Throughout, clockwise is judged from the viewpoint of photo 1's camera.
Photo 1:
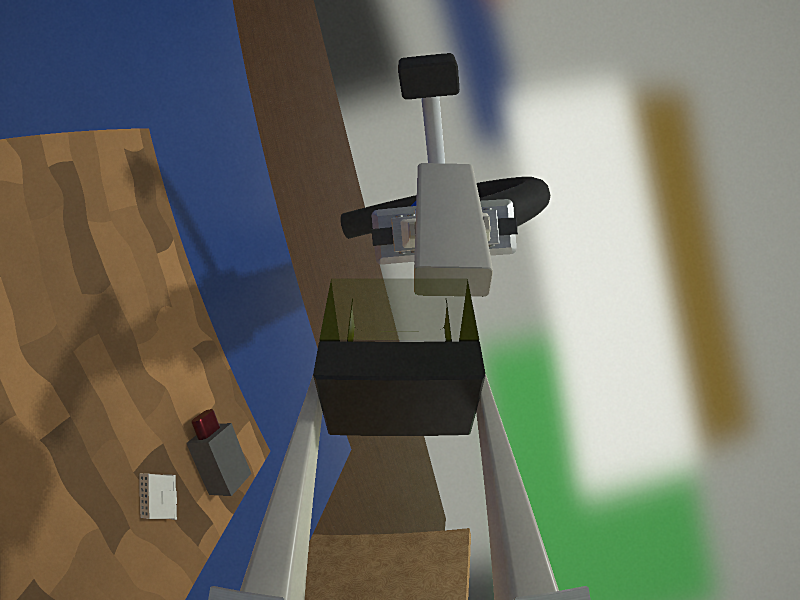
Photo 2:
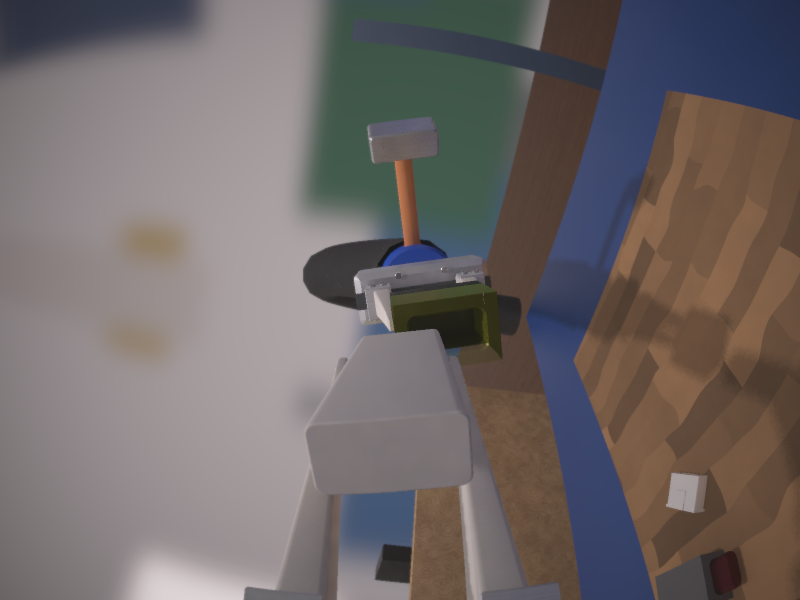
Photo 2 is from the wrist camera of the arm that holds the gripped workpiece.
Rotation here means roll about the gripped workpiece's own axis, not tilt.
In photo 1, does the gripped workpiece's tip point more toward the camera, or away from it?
toward

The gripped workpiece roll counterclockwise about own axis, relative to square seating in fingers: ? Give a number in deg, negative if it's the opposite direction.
-6
